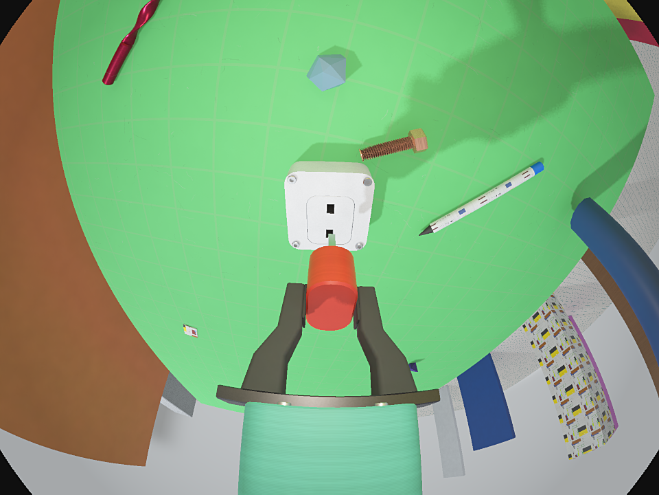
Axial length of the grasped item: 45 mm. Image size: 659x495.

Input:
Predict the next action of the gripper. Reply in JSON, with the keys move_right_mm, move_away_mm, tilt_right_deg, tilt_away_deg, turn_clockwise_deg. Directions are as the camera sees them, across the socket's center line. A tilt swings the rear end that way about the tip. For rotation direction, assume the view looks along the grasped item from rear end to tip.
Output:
{"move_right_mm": 0.0, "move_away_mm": 0.0, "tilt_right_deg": 0, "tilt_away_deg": 0, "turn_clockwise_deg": -2}
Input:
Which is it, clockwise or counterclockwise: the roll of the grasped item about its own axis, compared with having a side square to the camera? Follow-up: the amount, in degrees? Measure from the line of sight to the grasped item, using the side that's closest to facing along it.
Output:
4° clockwise
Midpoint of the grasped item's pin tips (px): (330, 251)
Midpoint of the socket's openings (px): (330, 221)
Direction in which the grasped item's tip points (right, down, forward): [0.00, -0.63, 0.78]
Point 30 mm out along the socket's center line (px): (330, 247)
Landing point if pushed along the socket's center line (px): (329, 221)
